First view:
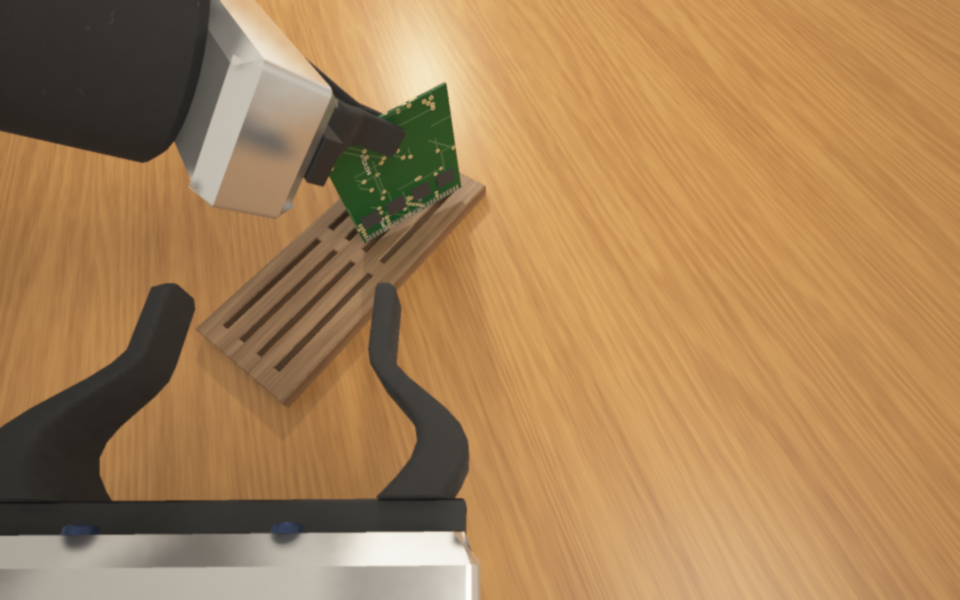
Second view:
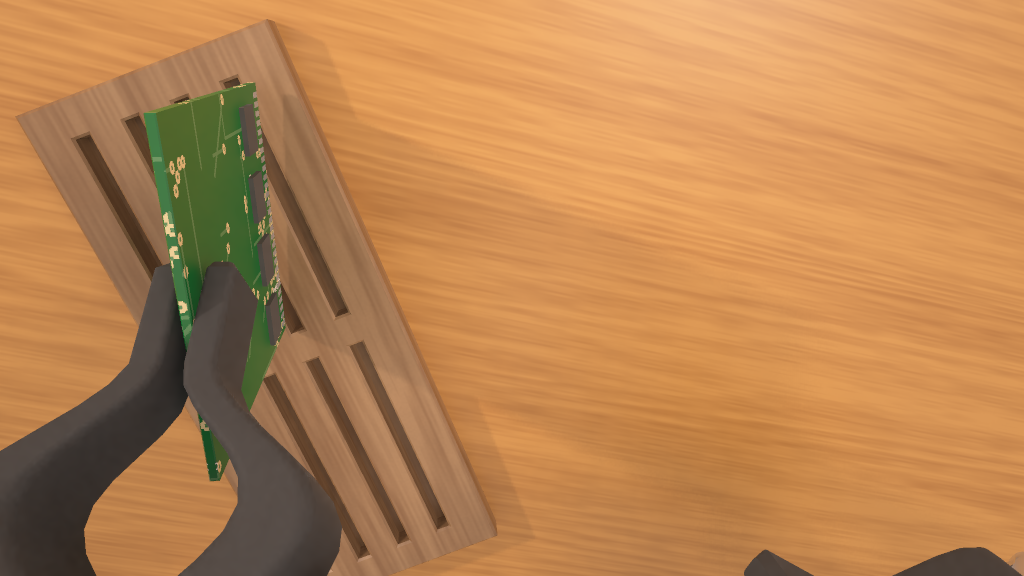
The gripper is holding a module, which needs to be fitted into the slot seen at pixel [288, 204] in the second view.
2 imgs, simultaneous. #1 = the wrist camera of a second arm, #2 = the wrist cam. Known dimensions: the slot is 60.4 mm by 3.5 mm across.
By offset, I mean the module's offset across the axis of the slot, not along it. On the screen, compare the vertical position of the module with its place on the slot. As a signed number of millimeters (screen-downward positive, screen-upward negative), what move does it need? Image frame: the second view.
-1 mm
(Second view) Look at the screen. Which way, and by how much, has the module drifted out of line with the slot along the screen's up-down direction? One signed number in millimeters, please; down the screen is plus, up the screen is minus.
+1 mm
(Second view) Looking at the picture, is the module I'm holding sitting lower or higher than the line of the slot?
lower
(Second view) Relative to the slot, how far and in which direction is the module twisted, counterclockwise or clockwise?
It's twisted 20° clockwise.
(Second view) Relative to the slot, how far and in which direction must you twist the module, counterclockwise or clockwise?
Twist it 20° counterclockwise.
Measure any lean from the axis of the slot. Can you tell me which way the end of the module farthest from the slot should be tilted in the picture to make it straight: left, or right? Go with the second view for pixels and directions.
Left
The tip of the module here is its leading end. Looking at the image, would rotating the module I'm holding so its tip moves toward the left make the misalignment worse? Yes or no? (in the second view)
Yes
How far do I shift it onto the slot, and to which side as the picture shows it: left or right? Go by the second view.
4 mm to the right
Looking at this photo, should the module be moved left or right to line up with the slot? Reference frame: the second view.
It should be moved right.
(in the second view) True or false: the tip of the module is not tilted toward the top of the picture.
False
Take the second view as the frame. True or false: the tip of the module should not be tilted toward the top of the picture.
True
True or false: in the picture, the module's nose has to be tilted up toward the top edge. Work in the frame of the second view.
False
